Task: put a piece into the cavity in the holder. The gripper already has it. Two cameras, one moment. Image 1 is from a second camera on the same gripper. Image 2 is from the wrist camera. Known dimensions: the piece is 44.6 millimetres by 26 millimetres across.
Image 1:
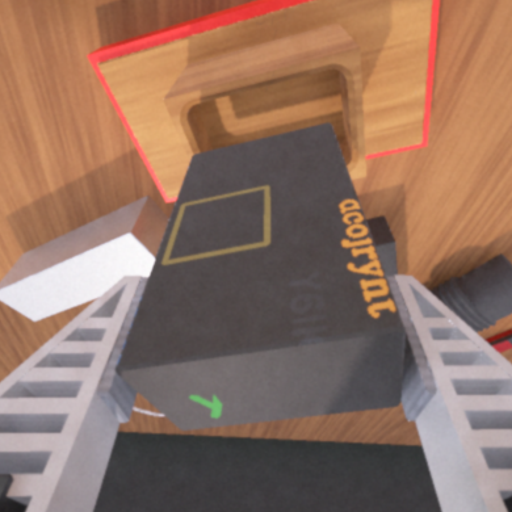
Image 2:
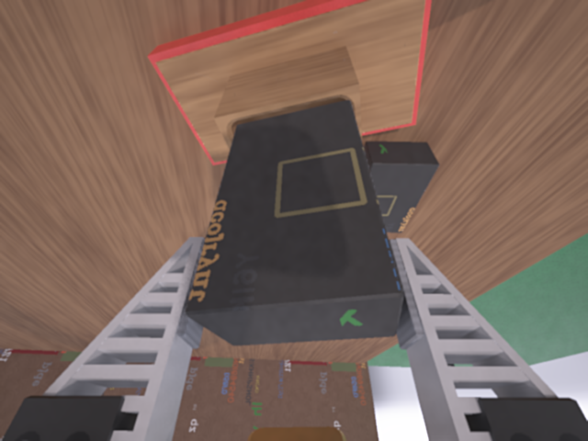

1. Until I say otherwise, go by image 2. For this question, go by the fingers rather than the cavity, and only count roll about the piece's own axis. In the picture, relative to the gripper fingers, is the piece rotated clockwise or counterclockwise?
It's rotated counterclockwise.
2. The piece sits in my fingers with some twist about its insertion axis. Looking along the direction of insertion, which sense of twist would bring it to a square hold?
Clockwise
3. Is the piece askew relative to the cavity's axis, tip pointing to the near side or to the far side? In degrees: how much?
0 degrees
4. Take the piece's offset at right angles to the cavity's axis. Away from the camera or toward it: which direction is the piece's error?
Toward the camera.
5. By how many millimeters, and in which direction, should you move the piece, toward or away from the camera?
7.9 mm away from the camera
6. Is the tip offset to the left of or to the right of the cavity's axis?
right
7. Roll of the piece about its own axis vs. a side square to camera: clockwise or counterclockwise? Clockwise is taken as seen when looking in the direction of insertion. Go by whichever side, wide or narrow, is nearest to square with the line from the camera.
counterclockwise
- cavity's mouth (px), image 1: (273,141)
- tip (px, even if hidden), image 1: (269,175)
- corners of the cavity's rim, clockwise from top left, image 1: (180,109), (346,67), (354,168), (217,198)
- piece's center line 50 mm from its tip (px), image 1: (269,287)
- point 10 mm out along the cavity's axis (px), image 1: (273,154)
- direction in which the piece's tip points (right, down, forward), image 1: [-0.02, -0.69, 0.73]
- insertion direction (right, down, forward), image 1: [-0.01, -0.69, 0.73]
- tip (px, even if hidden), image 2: (298,141)
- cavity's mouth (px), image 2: (294,145)
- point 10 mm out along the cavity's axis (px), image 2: (294,159)
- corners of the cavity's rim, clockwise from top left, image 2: (226,124), (349,97), (354,163), (254,181)
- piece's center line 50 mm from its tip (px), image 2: (298,241)
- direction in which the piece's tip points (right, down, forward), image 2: [0.01, -0.77, 0.64]
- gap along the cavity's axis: 8.7 mm
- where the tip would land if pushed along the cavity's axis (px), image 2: (298,129)
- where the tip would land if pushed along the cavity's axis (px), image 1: (269,163)
